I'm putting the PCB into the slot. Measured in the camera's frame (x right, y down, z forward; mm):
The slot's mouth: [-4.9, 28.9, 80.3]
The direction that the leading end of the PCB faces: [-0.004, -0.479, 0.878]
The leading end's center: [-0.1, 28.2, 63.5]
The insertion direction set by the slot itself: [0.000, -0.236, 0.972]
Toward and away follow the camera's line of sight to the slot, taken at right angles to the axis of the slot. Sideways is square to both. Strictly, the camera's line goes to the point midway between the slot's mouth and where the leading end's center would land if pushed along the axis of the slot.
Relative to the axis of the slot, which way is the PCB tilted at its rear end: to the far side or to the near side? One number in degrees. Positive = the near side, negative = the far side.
-15

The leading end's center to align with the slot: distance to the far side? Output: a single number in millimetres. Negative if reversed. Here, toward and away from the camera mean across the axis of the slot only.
+4.9

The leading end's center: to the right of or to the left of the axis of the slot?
right

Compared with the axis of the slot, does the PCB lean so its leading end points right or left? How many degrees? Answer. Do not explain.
left, 1°
